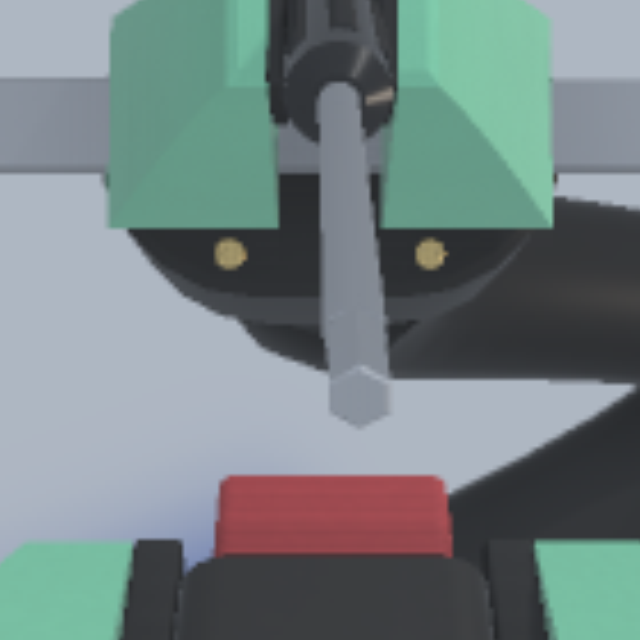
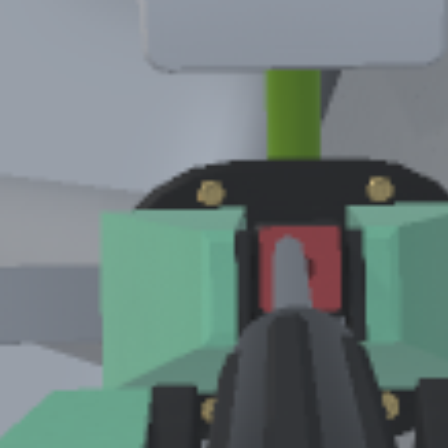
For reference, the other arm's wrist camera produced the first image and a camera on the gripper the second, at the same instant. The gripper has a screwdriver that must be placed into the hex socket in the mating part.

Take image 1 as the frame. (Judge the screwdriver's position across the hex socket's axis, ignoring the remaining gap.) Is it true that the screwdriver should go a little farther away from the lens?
Yes
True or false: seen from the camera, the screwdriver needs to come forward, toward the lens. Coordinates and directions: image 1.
False
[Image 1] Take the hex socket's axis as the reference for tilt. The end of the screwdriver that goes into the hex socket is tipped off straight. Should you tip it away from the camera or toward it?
away
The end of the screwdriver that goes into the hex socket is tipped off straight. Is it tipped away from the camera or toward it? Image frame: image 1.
toward
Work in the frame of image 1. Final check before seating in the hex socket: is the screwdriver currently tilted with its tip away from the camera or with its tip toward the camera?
It is tilted with its tip 11° toward the camera.
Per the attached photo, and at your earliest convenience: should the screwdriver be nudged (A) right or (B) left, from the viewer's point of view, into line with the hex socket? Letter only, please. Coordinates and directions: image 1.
B
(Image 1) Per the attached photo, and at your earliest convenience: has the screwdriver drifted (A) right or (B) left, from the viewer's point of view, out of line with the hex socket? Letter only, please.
A
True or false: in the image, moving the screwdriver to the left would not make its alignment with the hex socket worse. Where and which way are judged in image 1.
True
